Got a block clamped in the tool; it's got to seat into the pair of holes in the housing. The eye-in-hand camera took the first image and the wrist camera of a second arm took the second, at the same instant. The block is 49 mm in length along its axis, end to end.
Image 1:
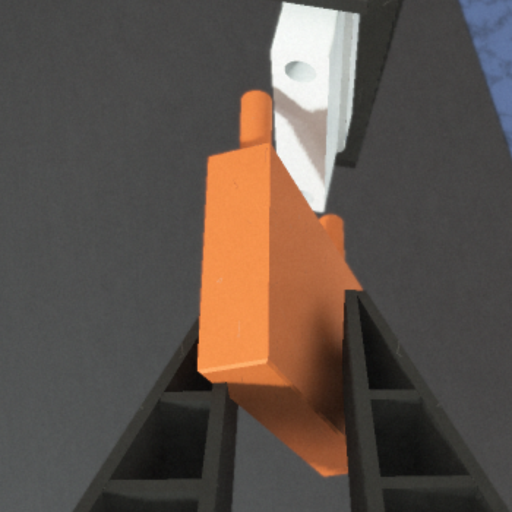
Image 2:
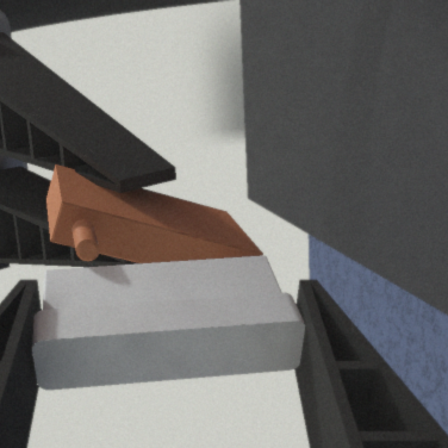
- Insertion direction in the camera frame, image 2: [0.12, 0.59, -0.80]
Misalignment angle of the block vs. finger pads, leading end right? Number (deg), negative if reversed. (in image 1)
0
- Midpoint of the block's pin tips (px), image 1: (297, 165)
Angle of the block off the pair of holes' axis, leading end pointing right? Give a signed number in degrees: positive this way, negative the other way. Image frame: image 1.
-11
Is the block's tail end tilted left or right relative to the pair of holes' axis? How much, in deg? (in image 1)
Right, 11 degrees
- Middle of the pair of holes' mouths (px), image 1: (301, 141)
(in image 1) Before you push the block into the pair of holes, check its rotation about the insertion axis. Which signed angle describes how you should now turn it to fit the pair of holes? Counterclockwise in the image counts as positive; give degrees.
-20°
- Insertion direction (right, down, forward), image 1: [0.18, -0.89, 0.42]
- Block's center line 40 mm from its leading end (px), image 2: (143, 214)
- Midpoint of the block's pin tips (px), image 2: (172, 271)
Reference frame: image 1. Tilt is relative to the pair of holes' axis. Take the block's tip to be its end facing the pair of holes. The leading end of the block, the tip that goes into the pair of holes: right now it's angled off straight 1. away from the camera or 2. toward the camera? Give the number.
1
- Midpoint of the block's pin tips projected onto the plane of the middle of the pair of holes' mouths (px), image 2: (174, 278)
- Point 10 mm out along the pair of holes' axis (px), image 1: (289, 190)
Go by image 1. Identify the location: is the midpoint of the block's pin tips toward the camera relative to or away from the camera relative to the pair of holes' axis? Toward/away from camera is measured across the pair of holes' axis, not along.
Away
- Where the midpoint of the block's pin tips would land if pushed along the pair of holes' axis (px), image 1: (300, 152)
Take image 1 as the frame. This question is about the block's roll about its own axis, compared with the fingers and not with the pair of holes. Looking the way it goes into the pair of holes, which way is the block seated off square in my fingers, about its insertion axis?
Counterclockwise
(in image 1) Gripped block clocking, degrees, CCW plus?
+21°
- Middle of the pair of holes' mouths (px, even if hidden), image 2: (157, 280)
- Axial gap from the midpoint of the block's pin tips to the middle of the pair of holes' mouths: 2.6 mm
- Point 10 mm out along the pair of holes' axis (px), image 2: (152, 254)
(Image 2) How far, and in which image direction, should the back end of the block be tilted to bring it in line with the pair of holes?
6° to the right
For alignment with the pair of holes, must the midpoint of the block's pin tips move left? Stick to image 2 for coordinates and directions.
Yes
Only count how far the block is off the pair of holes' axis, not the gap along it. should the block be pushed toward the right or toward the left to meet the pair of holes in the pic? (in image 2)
toward the left
